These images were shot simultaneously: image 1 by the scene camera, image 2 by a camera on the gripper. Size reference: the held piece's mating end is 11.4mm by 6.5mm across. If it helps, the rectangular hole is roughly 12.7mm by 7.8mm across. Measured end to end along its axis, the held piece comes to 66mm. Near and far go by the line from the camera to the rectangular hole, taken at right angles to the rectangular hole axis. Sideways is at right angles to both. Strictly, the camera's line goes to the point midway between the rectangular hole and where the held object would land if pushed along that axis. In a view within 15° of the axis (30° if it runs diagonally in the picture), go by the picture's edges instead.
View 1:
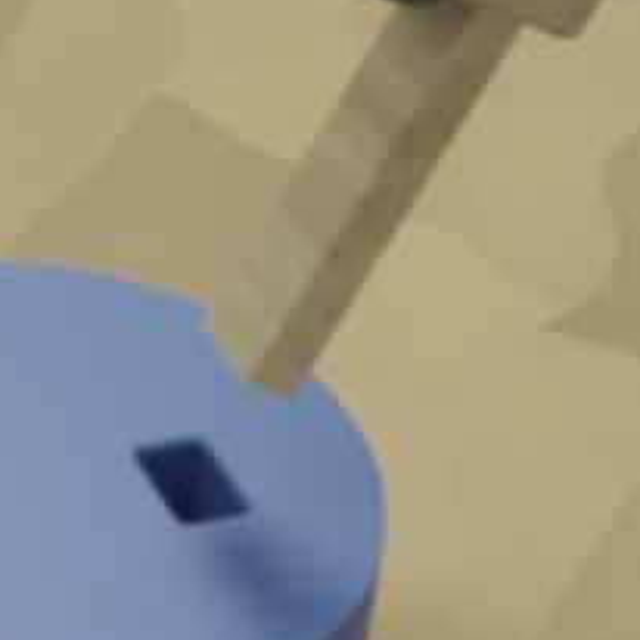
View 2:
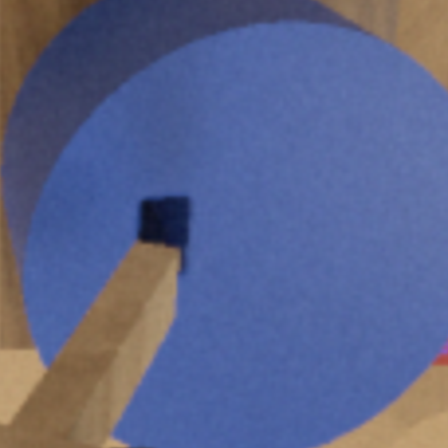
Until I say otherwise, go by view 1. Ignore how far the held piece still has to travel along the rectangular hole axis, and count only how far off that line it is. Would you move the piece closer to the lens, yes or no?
Yes
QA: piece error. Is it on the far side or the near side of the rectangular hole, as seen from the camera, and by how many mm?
Far side, 2 mm
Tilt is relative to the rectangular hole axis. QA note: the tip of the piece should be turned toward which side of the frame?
Right
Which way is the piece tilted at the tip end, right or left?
Left
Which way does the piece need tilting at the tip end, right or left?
Right
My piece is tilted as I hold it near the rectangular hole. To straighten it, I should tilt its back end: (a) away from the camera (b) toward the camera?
b
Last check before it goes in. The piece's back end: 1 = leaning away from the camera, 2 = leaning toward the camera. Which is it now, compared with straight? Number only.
1
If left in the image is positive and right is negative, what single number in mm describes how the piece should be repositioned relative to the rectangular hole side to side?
+4 mm
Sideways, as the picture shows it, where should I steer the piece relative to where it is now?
Further left
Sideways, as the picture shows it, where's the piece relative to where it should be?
Too far right
